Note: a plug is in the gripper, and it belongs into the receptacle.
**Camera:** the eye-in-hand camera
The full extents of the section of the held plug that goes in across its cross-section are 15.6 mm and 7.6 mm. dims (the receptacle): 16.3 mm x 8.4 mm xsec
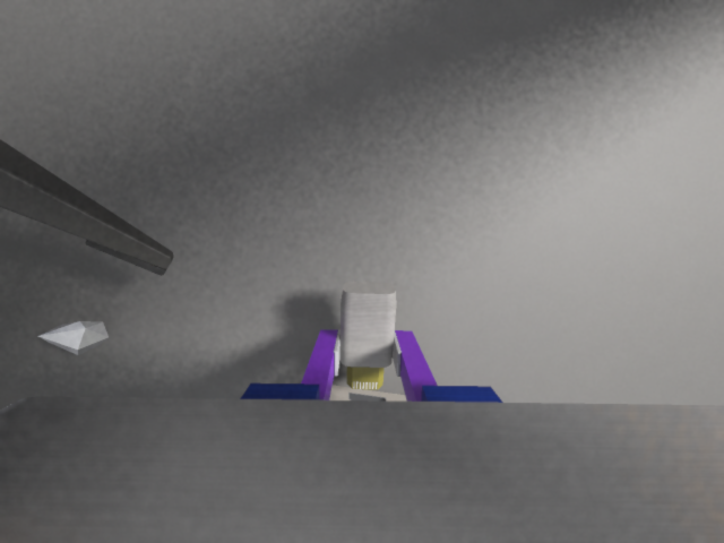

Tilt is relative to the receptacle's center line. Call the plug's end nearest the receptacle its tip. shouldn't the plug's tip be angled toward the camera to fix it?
yes
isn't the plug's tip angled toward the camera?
no
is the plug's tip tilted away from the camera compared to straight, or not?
yes
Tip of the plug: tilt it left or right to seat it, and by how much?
Left by 5°
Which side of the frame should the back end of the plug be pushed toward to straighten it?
Right
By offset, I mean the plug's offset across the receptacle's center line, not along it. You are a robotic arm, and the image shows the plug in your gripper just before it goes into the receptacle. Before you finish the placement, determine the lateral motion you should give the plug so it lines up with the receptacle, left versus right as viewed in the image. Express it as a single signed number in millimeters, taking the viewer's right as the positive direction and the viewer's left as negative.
+2.5 mm
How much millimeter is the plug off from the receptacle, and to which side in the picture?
2.5 mm to the left
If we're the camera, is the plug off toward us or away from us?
toward us
